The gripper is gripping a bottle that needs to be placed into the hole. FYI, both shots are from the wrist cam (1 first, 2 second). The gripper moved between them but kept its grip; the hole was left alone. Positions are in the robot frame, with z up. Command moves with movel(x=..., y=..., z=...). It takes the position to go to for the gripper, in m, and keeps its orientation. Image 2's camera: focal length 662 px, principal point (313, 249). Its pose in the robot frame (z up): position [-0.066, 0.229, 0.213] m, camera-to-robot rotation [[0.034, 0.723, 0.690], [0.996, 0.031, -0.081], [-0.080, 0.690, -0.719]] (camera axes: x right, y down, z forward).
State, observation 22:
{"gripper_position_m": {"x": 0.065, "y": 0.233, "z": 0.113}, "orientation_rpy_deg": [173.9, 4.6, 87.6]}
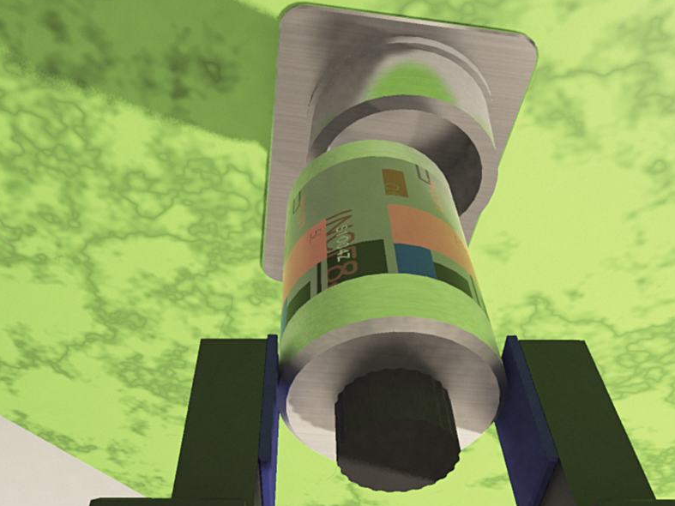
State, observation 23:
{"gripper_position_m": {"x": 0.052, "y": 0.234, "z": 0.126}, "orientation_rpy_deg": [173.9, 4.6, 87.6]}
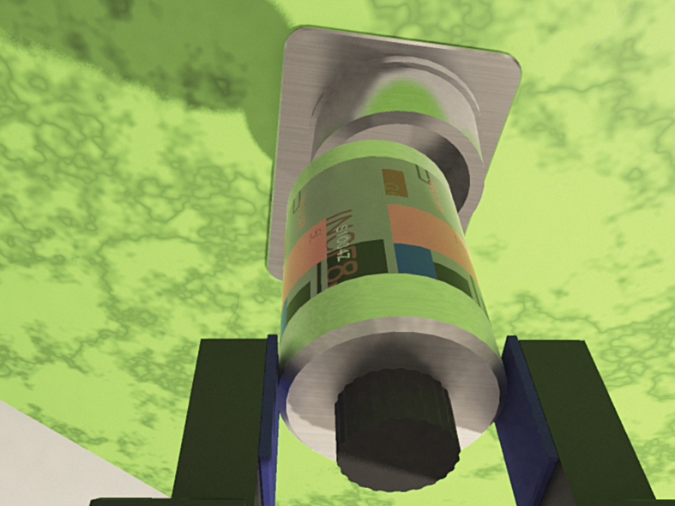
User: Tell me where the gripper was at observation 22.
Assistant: {"x": 0.065, "y": 0.233, "z": 0.113}

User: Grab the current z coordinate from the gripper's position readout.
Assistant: 0.126
